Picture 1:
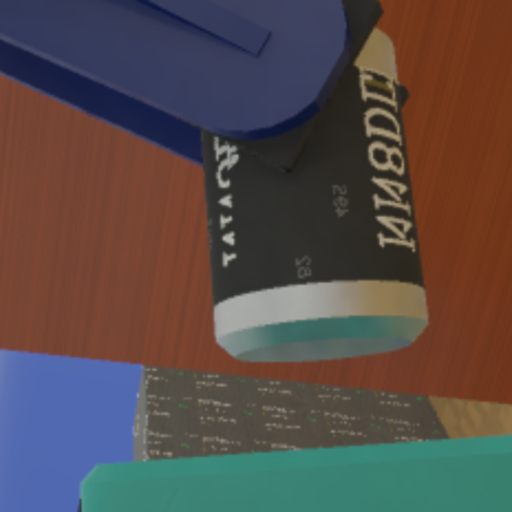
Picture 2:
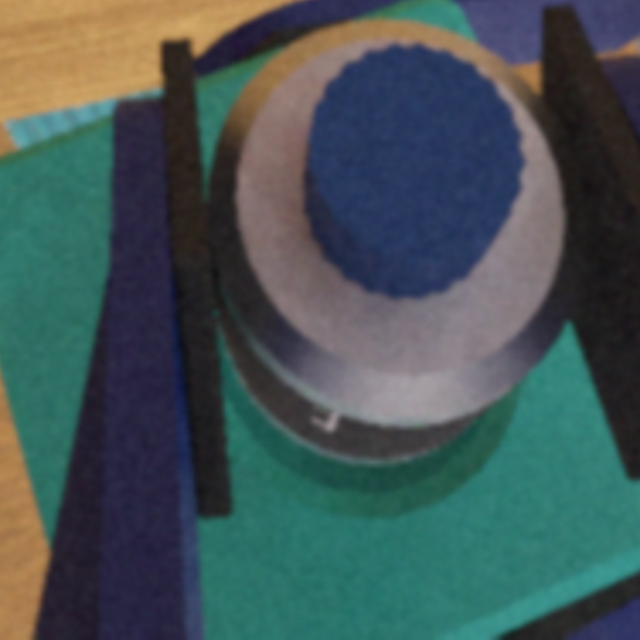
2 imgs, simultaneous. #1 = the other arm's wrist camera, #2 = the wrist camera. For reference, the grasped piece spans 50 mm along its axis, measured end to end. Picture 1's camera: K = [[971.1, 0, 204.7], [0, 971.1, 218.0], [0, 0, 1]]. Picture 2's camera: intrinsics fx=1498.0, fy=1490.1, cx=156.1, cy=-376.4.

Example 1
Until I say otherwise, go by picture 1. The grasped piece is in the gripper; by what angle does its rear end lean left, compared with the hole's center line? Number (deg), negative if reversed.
0
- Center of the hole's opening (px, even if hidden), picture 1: [329, 451]
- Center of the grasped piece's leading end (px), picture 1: [323, 350]
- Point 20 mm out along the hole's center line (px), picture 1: [312, 277]
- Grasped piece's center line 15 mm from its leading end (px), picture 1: [310, 225]
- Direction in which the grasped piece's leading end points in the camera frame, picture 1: [0.07, 0.96, -0.25]
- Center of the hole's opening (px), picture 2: [356, 326]
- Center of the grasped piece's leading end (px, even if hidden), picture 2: [361, 300]
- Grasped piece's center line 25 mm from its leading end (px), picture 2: [383, 239]
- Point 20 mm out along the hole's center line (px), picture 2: [371, 286]
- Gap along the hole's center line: 11.3 mm
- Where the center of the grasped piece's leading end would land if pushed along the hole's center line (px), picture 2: [354, 322]
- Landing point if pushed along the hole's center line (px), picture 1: [332, 450]

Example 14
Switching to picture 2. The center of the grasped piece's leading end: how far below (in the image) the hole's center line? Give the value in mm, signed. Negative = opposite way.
-0.3
